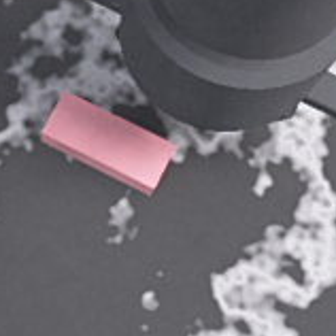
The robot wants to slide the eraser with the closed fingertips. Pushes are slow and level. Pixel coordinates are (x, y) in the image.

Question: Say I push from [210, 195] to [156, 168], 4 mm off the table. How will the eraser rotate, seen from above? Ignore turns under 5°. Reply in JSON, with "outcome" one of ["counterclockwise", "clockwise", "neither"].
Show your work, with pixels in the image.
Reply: In the image, it goes mostly left.
The center of mass is at [107, 143].
The push's line passes through the center of mass.
Pushing left, through the center of mass, slides it with almost no turn.
Answer: {"outcome": "neither"}
